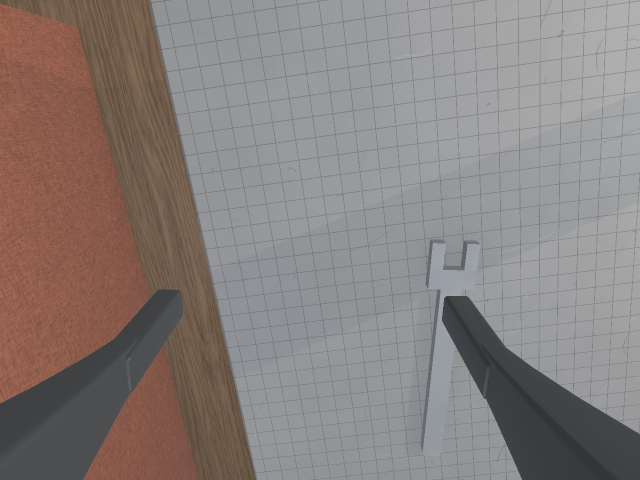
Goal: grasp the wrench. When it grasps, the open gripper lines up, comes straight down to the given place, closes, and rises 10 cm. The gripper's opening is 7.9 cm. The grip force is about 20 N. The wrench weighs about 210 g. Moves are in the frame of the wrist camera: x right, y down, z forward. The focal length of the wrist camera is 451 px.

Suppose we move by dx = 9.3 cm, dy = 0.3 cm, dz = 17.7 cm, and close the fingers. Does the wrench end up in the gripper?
No

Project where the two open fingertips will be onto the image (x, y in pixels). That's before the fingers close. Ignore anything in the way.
(394, 271) and (507, 274)

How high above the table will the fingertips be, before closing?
1.1 cm

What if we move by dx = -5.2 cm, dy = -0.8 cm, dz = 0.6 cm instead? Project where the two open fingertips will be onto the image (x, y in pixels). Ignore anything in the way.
(26, 276) and (274, 282)

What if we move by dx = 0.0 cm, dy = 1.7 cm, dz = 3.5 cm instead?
(211, 335) and (417, 339)
